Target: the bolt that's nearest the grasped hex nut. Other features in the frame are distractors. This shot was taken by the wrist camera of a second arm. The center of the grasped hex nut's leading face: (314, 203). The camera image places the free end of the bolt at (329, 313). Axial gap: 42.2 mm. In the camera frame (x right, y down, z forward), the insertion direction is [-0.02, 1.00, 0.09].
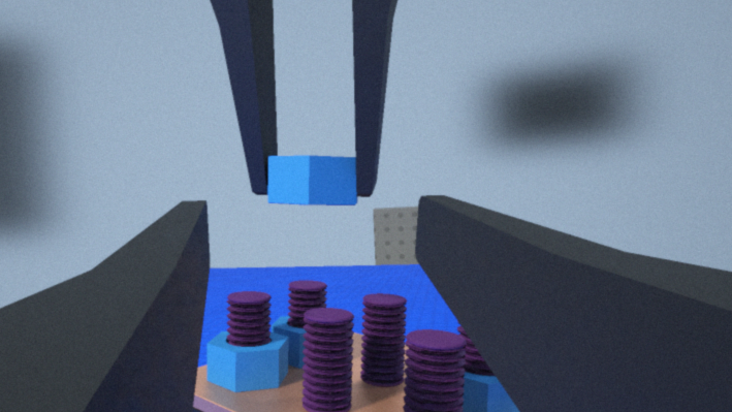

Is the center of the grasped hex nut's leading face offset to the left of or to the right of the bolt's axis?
left
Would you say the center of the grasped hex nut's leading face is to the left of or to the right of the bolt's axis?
left
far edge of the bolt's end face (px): (328, 307)
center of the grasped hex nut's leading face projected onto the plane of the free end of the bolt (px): (312, 312)
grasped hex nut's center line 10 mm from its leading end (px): (314, 176)
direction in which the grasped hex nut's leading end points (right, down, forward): [-0.02, 1.00, 0.09]
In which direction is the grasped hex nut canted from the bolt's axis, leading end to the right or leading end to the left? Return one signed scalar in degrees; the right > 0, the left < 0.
0
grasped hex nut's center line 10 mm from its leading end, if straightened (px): (314, 176)
